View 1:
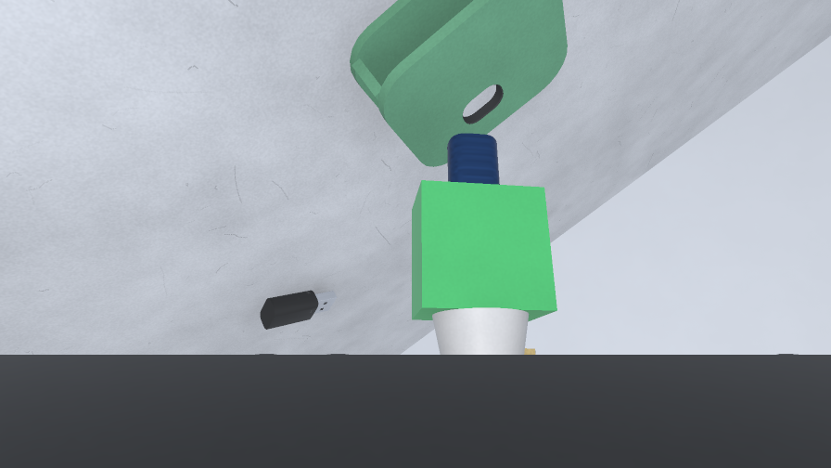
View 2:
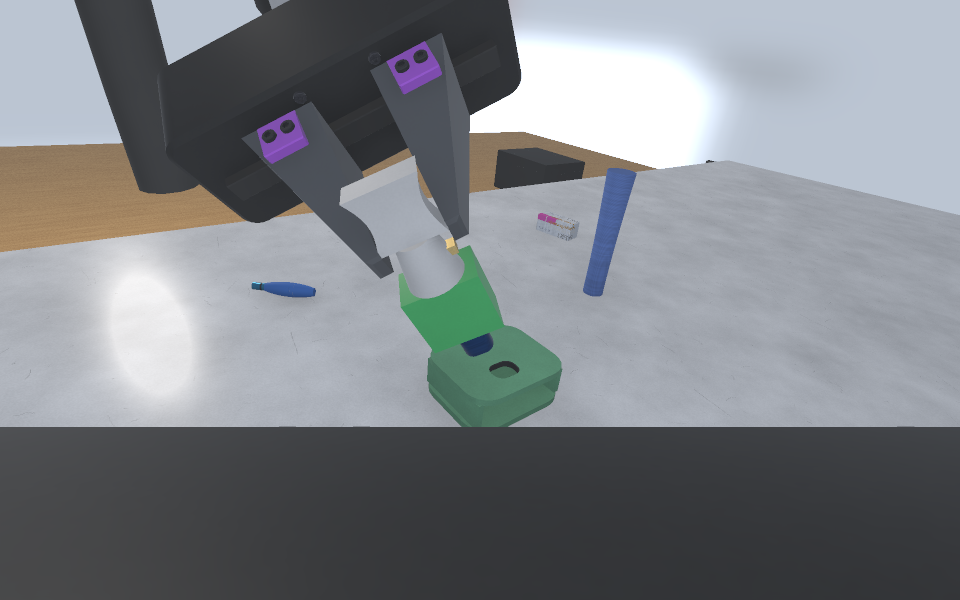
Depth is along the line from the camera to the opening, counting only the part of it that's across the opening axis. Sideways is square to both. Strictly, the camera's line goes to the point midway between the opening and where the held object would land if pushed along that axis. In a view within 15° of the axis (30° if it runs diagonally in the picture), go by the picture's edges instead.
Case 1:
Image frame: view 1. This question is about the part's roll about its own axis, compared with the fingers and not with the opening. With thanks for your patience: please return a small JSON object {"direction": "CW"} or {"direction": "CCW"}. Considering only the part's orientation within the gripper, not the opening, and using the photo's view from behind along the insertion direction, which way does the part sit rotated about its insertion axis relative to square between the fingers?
{"direction": "CW"}
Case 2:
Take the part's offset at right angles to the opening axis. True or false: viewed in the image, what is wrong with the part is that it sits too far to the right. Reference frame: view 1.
False
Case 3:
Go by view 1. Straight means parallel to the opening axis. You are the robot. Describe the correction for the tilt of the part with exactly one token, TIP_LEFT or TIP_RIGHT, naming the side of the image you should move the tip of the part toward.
TIP_LEFT
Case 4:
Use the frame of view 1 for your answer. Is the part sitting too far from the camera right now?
No
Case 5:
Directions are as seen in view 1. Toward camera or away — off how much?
9.0 mm toward the camera.
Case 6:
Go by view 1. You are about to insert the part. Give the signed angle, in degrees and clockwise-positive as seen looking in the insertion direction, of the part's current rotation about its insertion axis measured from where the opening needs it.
+30°
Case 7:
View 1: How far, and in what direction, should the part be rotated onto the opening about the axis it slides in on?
30 degrees counterclockwise
